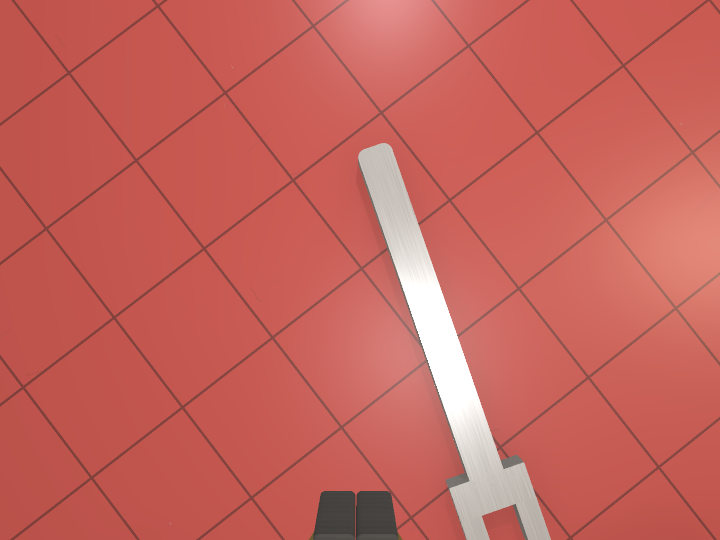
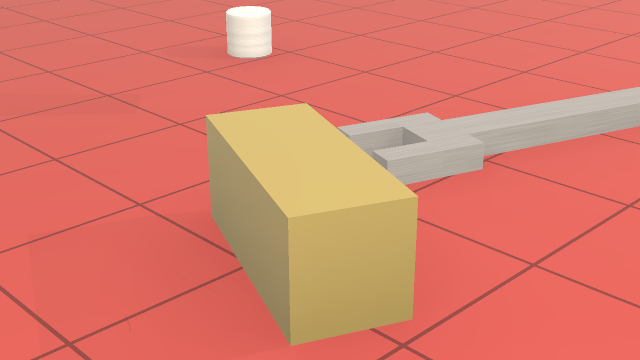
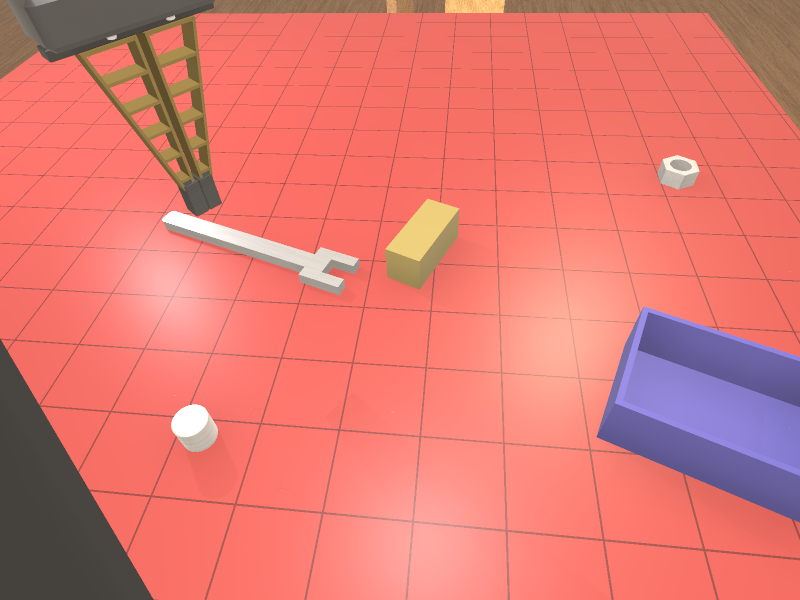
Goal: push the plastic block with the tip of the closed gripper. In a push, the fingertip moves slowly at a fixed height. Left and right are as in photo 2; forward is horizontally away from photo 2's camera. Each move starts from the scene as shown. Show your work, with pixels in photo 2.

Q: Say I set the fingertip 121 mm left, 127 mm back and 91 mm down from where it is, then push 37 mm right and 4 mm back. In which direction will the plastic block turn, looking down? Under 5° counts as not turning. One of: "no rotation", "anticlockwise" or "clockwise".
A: Center of mass: [299, 207]
Path: [140, 212] to [259, 217]
Looking along the push, its line passes 19 mm left of the center of mass.
Pushing on the left turns it clockwise.
Answer: clockwise

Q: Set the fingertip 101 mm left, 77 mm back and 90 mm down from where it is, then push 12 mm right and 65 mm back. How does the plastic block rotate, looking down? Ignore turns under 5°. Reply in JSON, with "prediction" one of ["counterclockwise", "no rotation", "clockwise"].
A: Center of mass: [299, 207]
Path: [223, 149] to [241, 228]
Looking along the push, its line passes 15 mm right of the center of mass.
Pushing on the right turns it counterclockwise.
Answer: {"prediction": "counterclockwise"}

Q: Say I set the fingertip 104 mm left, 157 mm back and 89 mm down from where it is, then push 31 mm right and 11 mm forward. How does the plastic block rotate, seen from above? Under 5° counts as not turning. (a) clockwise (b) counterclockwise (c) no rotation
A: Center of mass: [299, 207]
Path: [179, 249] to [292, 231]
Looking along the push, its line passes 5 mm left of the center of mass.
Pushing on the left turns it clockwise.
Answer: a

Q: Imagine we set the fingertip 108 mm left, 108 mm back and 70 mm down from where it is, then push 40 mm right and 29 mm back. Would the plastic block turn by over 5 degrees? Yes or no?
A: Center of mass: [299, 207]
Path: [186, 126] to [309, 158]
Looking along the push, its line passes 13 mm left of the center of mass.
Pushing on the left turns it clockwise.
Answer: Yes
